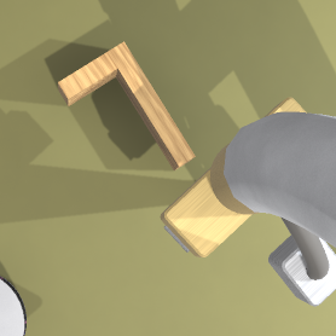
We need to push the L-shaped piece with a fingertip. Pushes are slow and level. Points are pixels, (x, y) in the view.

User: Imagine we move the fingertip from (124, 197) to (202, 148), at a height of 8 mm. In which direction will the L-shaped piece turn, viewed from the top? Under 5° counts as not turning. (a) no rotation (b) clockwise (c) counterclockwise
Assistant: c
